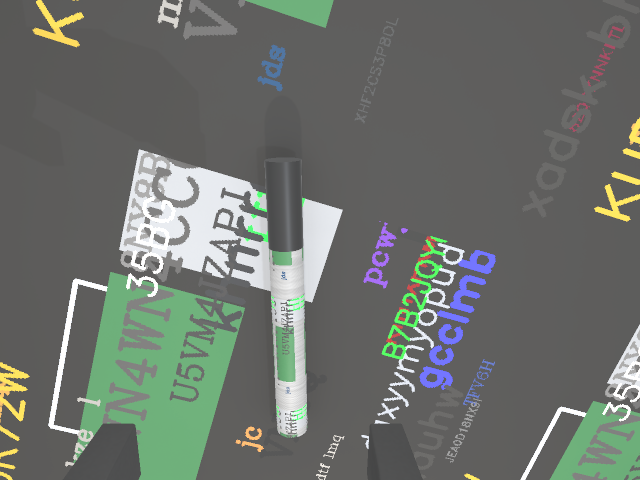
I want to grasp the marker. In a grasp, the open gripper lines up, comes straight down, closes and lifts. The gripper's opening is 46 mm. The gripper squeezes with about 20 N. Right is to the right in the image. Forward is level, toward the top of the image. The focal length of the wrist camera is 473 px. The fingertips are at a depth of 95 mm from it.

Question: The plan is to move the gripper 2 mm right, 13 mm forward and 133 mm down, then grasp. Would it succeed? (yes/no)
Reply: yes
